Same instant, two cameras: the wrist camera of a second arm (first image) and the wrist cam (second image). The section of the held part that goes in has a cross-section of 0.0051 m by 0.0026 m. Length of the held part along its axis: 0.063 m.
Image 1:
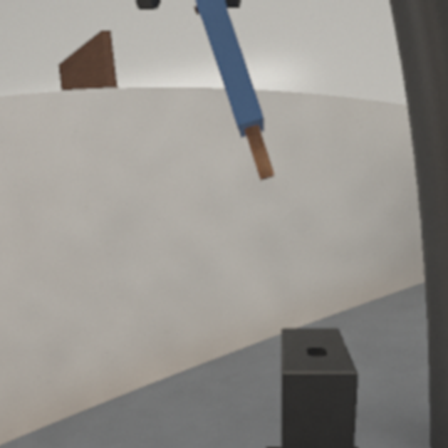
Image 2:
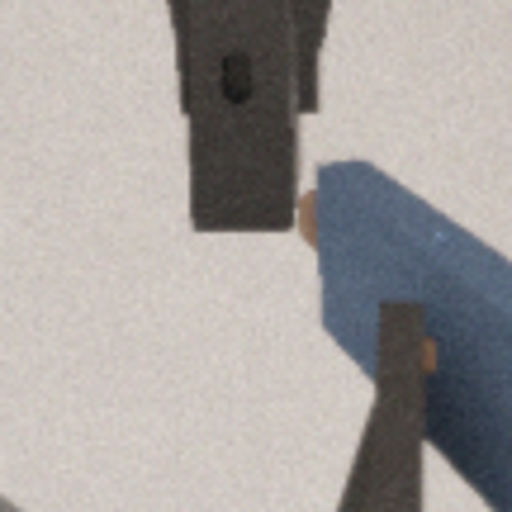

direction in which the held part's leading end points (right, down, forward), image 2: [-0.36, -0.24, 0.90]
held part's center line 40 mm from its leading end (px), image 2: [483, 368]
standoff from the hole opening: 28.5 mm
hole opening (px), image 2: [236, 77]
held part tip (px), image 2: [312, 216]
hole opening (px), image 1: [316, 351]
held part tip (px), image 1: [267, 177]
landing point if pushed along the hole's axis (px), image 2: [315, 152]
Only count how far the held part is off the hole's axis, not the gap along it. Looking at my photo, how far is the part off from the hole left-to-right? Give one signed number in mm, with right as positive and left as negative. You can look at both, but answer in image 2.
+8.2 mm
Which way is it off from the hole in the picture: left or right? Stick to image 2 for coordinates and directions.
Right
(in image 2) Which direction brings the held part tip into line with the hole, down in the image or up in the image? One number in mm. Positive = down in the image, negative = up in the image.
-8.3
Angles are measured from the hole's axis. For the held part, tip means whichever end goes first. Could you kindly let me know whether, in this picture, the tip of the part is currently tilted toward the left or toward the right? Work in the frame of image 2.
The tip is tilted toward the left.
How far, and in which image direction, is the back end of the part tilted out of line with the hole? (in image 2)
17° to the right
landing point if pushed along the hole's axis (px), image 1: [268, 338]
